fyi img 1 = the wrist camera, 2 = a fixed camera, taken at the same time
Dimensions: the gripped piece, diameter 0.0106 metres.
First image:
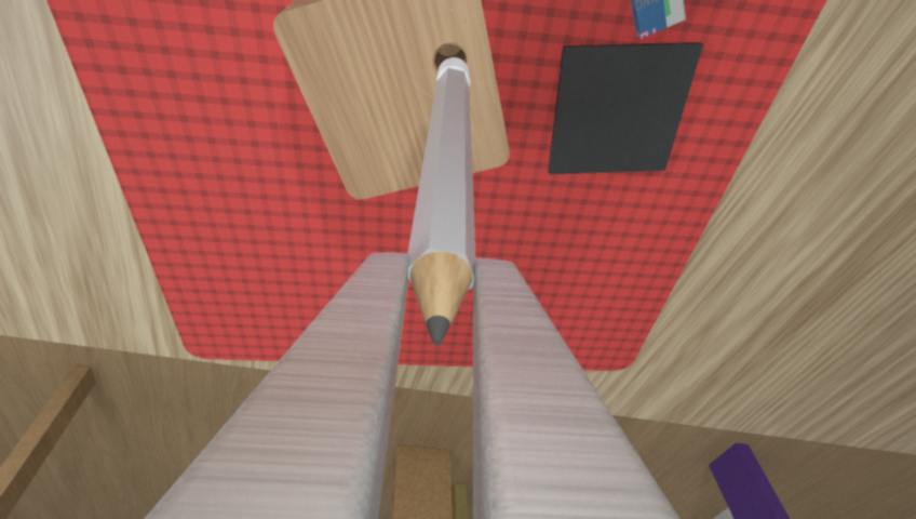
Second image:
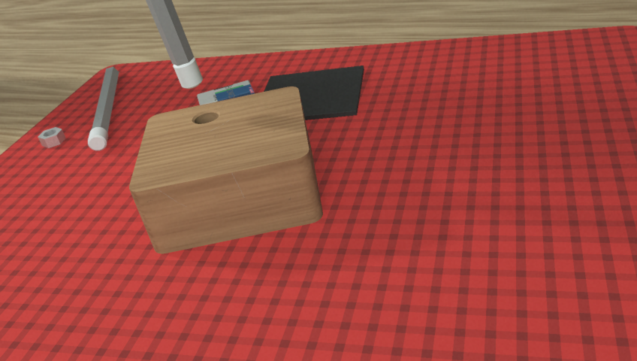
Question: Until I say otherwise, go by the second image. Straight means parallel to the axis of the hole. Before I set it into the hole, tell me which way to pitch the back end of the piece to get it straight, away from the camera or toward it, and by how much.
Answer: Away from the camera by 2°
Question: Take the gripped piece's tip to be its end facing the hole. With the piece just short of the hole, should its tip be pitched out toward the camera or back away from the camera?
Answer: Out toward the camera
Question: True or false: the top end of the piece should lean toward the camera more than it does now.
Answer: False
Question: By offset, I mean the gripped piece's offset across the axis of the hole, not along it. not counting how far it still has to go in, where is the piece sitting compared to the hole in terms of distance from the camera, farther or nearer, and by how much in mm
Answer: farther, 1.1 mm
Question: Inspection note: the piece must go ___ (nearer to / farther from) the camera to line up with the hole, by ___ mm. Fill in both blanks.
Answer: Nearer to, 1.1 mm
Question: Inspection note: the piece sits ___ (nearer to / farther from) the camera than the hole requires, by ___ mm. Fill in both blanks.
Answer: Farther from, 1.1 mm
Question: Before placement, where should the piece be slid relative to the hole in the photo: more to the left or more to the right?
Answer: It should be slid more to the right.
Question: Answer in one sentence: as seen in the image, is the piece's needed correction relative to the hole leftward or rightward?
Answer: Its needed correction is rightward.
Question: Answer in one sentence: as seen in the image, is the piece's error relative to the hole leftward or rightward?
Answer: Its error is leftward.
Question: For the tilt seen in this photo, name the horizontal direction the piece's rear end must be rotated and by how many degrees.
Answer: Right, 4°
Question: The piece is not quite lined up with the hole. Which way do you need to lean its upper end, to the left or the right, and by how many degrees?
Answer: To the right, 4°
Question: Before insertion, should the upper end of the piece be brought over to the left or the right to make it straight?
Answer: right
